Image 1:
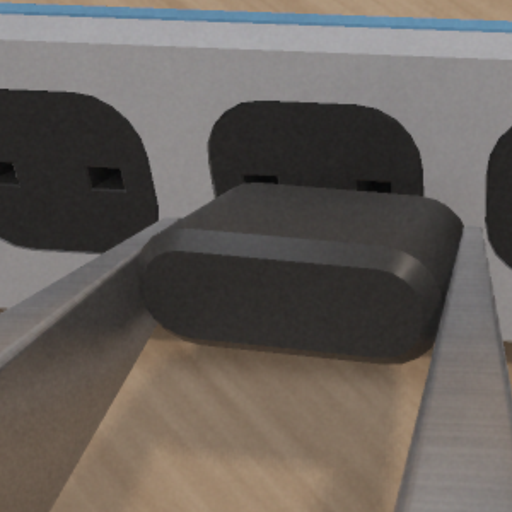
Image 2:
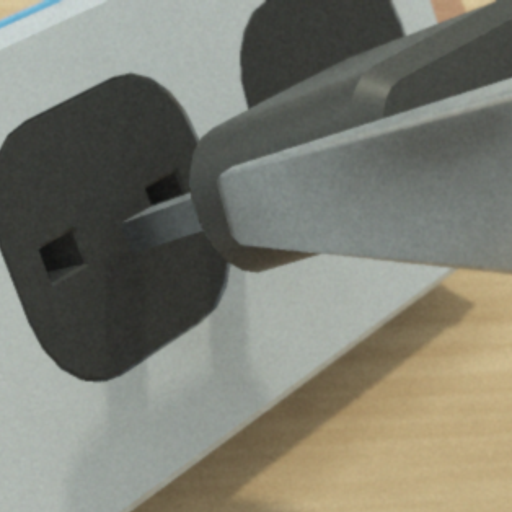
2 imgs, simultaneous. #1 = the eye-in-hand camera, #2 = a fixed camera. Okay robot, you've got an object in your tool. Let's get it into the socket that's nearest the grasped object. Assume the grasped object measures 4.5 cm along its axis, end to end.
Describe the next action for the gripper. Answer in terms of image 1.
Tilt the object's tail end 2° right and 4° down in the image, pivoting on its tip. Move the object 11 mm left and 2 mm up in the image. Then guide it straight in.
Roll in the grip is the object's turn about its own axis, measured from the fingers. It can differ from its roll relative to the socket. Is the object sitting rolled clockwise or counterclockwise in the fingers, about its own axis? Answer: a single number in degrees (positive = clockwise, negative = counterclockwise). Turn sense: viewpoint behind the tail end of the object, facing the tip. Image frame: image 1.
+2
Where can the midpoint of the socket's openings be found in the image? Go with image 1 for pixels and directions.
(316, 189)
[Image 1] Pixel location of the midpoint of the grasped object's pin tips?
(372, 207)
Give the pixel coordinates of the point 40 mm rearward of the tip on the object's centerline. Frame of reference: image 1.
(293, 291)
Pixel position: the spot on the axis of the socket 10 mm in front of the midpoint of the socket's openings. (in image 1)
(300, 208)
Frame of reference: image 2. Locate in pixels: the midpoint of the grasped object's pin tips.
(193, 201)
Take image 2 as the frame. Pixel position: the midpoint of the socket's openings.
(117, 224)
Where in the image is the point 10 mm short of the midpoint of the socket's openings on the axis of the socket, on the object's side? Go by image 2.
(178, 209)
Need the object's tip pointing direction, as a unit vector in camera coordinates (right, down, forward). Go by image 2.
[-0.59, 0.14, 0.79]
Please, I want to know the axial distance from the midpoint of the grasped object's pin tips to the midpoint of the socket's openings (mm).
3 mm
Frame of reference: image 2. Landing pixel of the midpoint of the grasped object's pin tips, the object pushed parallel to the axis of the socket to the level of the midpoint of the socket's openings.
(174, 206)
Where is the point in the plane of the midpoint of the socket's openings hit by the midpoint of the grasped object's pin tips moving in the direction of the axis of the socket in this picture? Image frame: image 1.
(376, 201)
